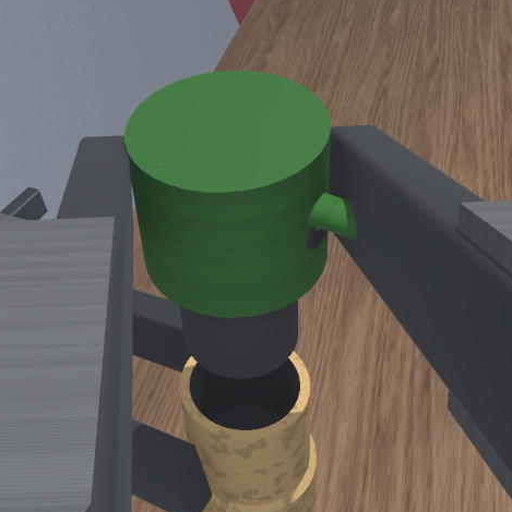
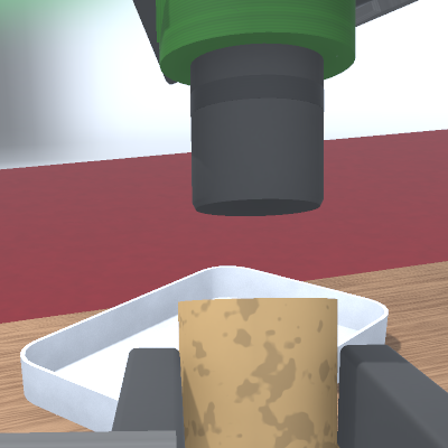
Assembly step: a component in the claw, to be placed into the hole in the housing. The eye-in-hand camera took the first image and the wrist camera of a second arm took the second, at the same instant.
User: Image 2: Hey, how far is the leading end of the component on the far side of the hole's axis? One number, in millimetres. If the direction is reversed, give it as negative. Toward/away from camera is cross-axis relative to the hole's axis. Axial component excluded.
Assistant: 0.2
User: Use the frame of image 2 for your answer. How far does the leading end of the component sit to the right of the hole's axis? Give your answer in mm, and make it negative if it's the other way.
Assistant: 0.2
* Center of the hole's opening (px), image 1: [244, 383]
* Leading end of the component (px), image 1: [240, 335]
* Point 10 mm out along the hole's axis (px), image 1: [242, 352]
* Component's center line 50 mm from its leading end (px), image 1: [225, 128]
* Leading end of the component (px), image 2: [257, 208]
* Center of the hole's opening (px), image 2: [257, 300]
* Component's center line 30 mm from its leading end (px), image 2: [256, 24]
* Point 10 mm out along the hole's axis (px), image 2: [256, 241]
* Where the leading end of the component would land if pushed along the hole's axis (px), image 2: [258, 300]
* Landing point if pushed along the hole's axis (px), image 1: [244, 384]
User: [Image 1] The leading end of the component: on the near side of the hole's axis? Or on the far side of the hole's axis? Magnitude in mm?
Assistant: Near side, 0.2 mm
